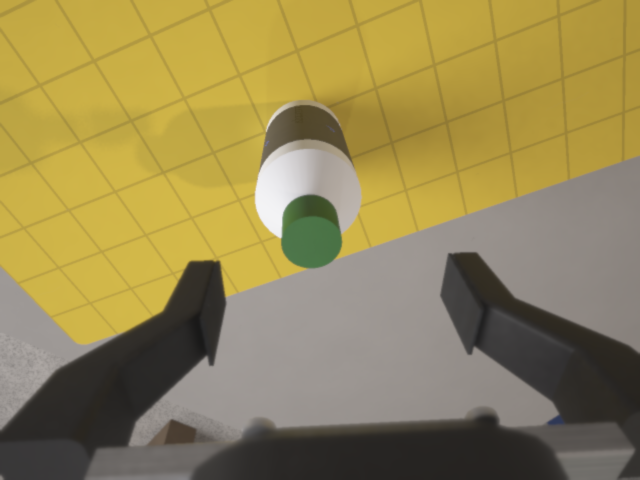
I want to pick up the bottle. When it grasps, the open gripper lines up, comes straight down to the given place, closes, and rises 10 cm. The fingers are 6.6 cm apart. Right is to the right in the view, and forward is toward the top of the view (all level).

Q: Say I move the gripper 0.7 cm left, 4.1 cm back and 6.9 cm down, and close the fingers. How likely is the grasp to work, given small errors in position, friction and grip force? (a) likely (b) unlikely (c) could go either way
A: c

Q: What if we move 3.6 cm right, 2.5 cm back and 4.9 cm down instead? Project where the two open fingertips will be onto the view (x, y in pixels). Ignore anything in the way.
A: (330, 256) and (481, 252)

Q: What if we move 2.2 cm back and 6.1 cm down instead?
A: (248, 238) and (395, 233)

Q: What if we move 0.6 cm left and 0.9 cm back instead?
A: (207, 306) and (420, 298)

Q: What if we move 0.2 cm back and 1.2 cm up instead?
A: (218, 312) and (455, 304)
